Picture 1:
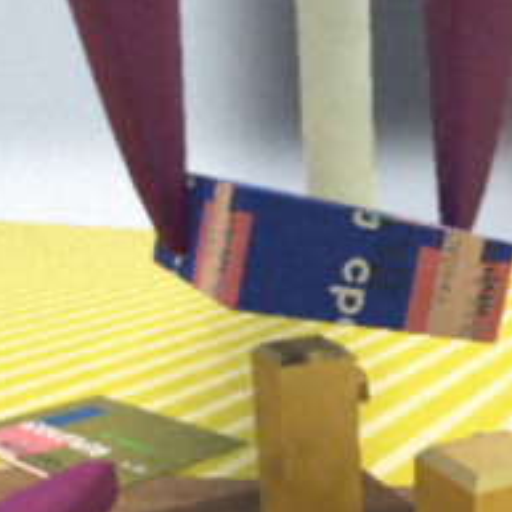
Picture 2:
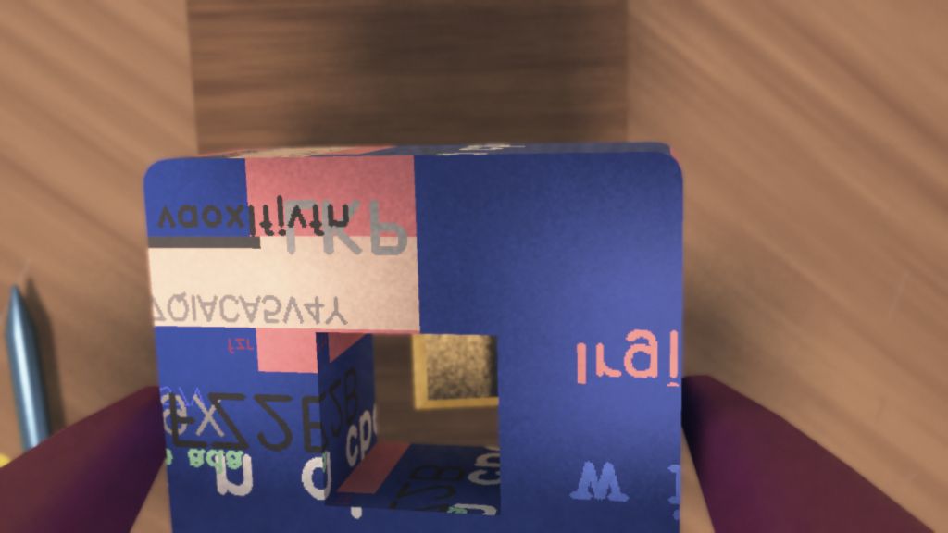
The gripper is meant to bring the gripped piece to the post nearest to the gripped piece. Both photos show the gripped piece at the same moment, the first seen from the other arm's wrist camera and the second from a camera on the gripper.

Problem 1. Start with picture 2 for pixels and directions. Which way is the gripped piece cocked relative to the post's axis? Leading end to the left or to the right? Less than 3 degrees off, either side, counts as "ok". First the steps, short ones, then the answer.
Leading end at (448, 370)
10 mm back along its center line: (427, 398)
If it were straight, that would be at (451, 400)
The difference has a component of 23.5 px to the left
At about 9.97 px/mm, that's 23.5 / 9.97 = 2.4 mm
Its rear end leans asin(2.4 / 10) = 14° that way, so its leading end points to the right
Answer: Right
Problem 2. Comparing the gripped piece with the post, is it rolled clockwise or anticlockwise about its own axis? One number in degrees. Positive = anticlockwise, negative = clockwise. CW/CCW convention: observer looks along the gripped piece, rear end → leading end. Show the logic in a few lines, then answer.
Across its leading end, its midline runs from (238, 365) to (677, 377)
Matched to the post, that would run from (238, 365) to (677, 377)
So it's rolled about 0°
Answer: 0
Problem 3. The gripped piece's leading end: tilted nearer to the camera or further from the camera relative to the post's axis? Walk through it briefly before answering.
Leading end at (448, 370)
10 mm back along its center line: (427, 398)
If it were straight, that would be at (451, 400)
The difference has a component of 4.7 px nearer to the camera
At about 9.53 px/mm, that's 4.7 / 9.53 = 0.5 mm
Its rear end leans asin(0.5 / 10) = 3° that way, so its leading end points further from the camera
Answer: Further
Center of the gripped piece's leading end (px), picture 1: (318, 300)
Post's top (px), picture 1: (302, 344)
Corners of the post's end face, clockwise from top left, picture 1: (260, 342), (319, 334), (345, 347), (283, 356)
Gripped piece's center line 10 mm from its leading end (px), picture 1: (328, 247)
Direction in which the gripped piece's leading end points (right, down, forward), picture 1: [-0.21, 0.97, 0.14]
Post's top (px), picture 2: (475, 350)
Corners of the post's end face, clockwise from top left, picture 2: (424, 303), (524, 300), (526, 396), (427, 400)
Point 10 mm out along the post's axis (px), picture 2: (481, 375)
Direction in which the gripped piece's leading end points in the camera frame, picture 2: [0.19, -0.17, 0.97]
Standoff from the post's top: 7.8 mm
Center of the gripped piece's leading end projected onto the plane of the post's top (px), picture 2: (446, 351)
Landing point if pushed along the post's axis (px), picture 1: (320, 342)
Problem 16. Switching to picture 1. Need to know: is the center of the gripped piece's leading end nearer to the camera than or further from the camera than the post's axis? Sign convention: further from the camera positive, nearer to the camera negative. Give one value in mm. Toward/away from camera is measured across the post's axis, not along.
+1.3
